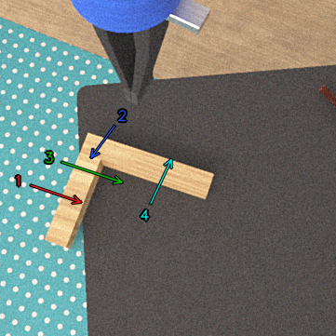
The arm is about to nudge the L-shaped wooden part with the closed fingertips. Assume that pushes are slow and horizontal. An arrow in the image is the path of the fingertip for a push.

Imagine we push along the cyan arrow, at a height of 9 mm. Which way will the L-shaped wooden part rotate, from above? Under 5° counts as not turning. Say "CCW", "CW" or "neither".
CCW
